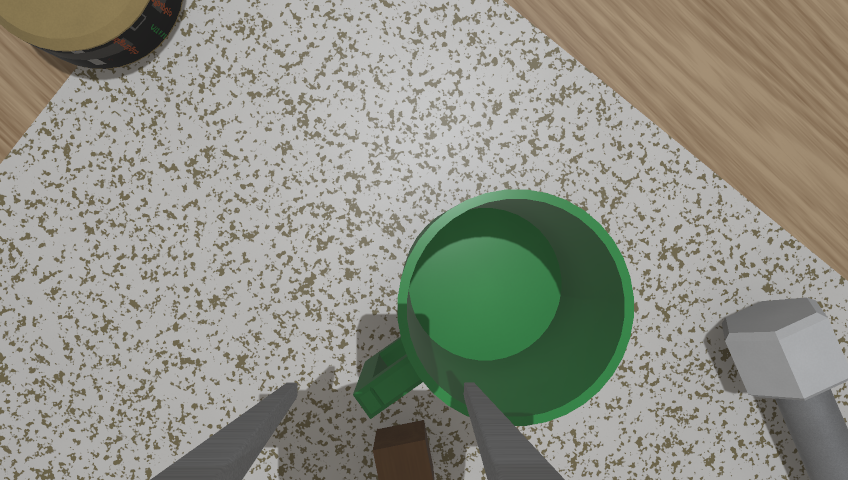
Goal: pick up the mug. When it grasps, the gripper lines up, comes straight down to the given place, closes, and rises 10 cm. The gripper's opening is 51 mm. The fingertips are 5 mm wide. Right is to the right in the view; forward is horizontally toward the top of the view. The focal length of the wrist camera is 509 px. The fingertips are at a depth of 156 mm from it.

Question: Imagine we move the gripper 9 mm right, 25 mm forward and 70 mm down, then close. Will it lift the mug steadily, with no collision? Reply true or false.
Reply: true
